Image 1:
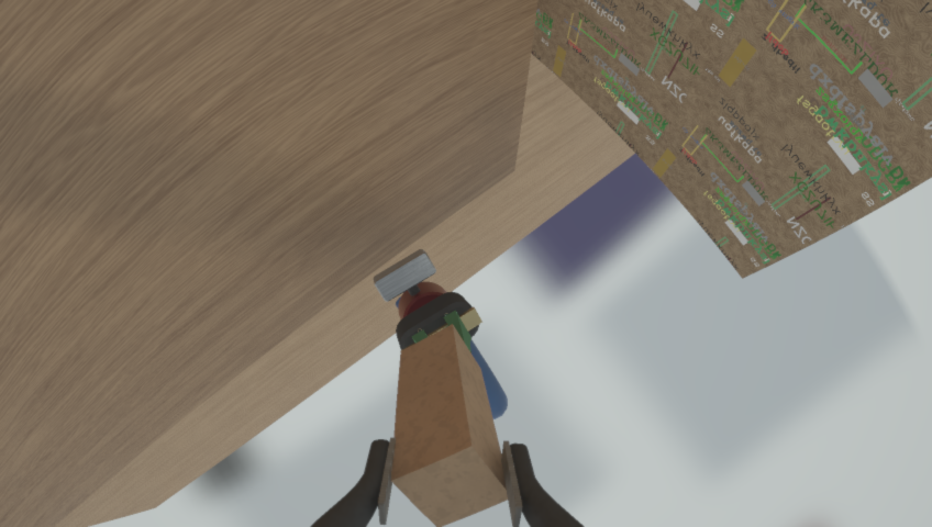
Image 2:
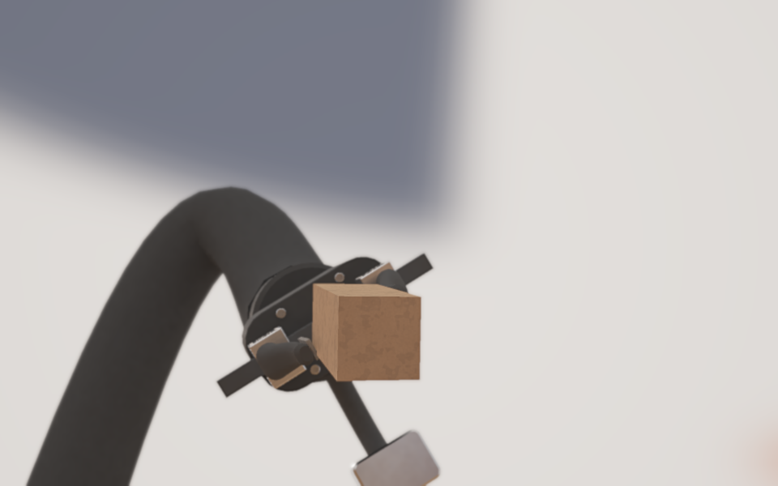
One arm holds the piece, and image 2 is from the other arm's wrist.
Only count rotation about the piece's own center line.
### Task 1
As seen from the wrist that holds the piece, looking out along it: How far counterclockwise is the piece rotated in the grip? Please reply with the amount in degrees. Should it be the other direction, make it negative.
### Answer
31.7
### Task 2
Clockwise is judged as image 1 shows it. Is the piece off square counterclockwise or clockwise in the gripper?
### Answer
Counterclockwise
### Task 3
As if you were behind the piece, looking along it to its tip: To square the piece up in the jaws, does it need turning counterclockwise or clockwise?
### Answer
Clockwise
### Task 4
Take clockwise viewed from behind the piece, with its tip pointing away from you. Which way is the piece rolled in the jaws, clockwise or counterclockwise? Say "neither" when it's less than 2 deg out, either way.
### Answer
Counterclockwise
